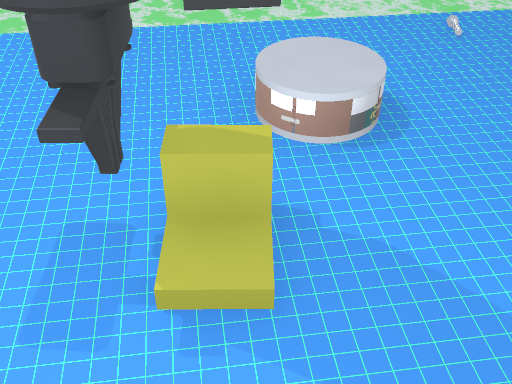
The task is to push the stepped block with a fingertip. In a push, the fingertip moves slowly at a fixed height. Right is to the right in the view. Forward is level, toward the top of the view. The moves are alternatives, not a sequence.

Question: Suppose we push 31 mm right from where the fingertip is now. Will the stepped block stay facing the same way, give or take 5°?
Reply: Yes

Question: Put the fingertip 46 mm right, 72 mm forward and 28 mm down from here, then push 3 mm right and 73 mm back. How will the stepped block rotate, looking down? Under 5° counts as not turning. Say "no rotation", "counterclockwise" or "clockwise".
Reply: no rotation

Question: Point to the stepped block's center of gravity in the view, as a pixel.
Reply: (218, 205)
